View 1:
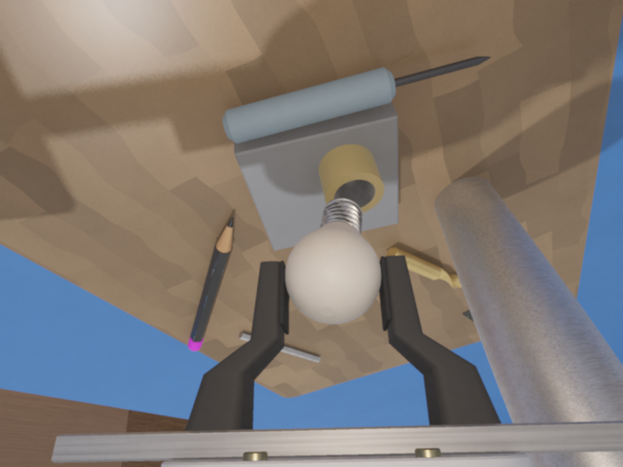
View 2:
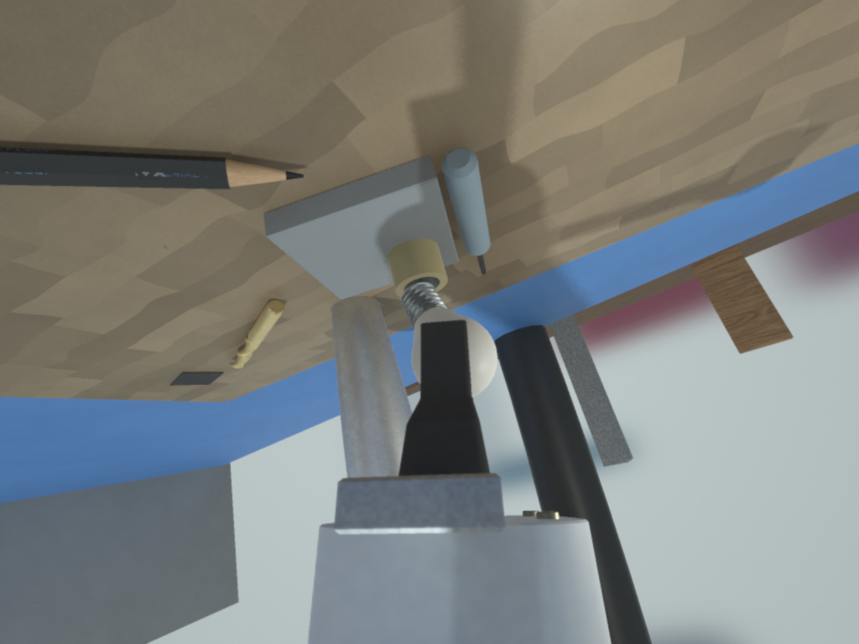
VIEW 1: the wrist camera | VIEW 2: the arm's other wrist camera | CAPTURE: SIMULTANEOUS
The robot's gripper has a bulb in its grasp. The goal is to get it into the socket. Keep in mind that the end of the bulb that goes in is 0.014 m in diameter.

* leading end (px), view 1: (343, 213)
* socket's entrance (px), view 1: (354, 195)
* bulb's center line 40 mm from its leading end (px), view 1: (328, 298)
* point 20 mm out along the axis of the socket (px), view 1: (367, 238)
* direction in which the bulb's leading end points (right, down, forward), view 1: [0.16, -0.62, 0.77]
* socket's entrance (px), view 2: (421, 286)
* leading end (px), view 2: (417, 295)
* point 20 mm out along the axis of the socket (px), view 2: (434, 333)
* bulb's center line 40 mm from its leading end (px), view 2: (467, 380)
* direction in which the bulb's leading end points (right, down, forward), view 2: [-0.41, -0.71, 0.58]
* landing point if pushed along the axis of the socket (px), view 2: (413, 282)
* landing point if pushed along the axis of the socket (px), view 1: (340, 202)

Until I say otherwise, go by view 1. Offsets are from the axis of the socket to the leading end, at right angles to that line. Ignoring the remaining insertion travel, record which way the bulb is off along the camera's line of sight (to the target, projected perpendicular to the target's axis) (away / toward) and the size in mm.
Away, 1.5 mm

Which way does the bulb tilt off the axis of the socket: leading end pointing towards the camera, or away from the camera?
away

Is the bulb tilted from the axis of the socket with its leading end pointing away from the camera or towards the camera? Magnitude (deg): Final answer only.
away, 16°

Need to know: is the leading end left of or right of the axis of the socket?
left

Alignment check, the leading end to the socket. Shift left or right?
right

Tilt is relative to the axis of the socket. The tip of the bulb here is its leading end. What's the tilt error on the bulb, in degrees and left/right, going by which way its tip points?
13° right

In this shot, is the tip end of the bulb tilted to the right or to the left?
It's tilted to the right.
